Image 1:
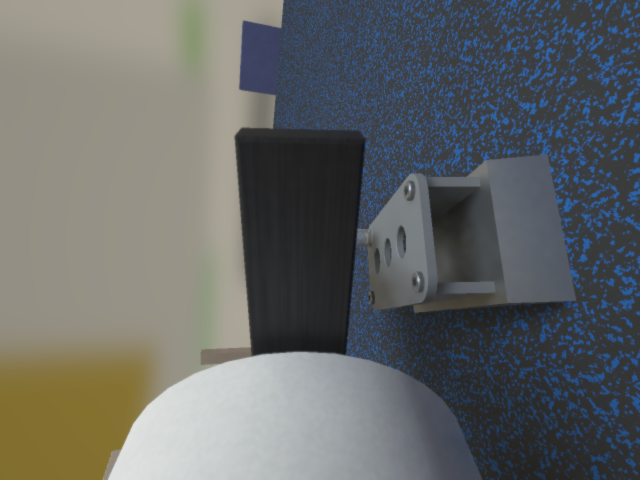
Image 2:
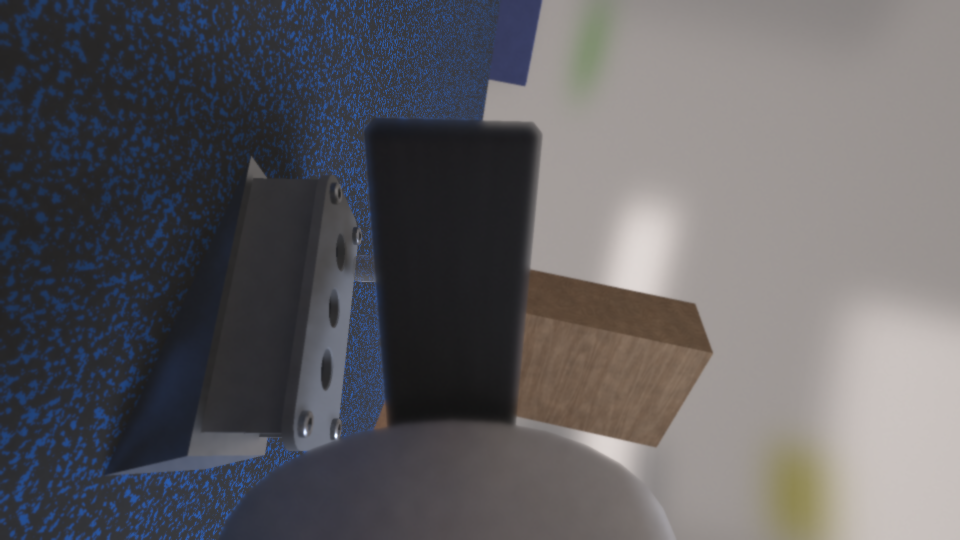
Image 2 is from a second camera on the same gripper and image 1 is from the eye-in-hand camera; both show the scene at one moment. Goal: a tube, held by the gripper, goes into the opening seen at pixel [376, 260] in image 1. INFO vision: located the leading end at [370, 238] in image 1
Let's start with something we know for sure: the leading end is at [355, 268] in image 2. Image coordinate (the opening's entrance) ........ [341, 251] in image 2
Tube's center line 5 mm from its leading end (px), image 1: [359, 238]
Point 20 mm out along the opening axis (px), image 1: [328, 261]
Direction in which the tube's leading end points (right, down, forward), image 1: [0.99, -0.03, 0.11]
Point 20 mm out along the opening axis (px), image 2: [411, 253]
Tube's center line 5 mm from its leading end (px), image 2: [372, 268]
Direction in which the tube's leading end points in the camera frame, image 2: [-1.00, -0.03, 0.00]
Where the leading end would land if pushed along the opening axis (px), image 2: [348, 268]
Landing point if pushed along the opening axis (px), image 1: [376, 238]
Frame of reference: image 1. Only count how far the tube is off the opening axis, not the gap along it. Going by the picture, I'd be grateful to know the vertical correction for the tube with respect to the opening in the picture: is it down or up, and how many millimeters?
Down, 9 mm
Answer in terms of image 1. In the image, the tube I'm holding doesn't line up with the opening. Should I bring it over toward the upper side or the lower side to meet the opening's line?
lower
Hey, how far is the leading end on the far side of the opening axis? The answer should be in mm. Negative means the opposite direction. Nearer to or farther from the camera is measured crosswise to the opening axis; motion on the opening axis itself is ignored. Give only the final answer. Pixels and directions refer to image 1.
1
